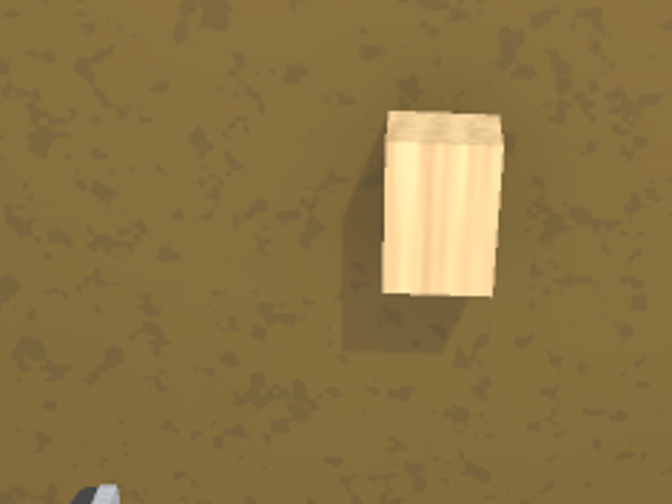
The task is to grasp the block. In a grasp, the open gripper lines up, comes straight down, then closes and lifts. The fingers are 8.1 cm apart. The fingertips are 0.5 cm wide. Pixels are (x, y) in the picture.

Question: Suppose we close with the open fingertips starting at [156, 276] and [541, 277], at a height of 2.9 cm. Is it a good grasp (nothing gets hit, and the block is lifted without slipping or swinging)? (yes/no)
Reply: no
